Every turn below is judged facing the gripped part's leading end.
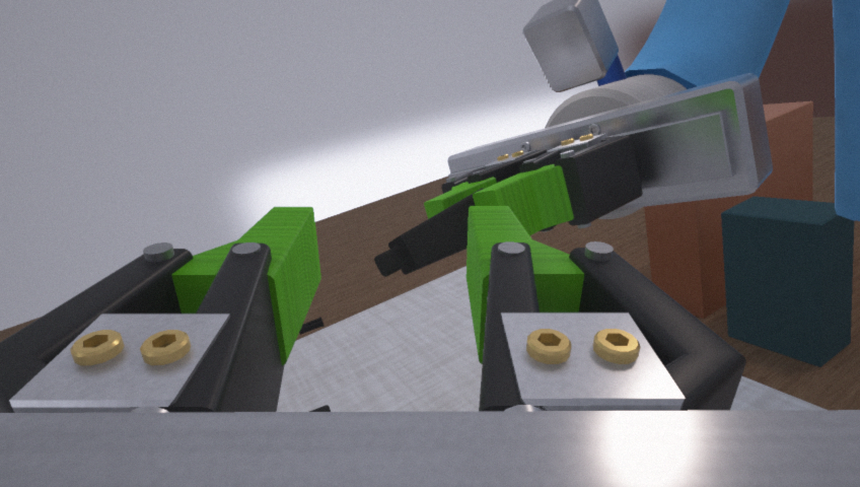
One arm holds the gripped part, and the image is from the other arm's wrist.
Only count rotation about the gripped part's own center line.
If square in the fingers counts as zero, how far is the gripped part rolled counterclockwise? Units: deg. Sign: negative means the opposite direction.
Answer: 17.1
